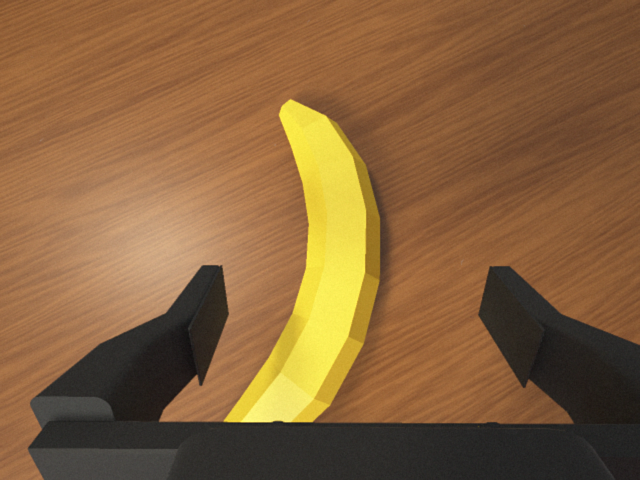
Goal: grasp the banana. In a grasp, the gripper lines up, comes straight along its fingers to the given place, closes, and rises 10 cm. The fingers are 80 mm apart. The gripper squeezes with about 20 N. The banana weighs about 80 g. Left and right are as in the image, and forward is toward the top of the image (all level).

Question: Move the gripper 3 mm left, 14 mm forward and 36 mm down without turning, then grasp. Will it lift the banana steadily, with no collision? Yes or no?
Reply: Yes

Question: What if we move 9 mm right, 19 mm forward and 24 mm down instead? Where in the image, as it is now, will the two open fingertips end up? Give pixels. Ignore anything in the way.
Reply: [268, 247] and [474, 248]

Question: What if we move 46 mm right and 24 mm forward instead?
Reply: [370, 216] and [616, 216]

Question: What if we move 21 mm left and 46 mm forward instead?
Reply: [174, 156] and [408, 157]
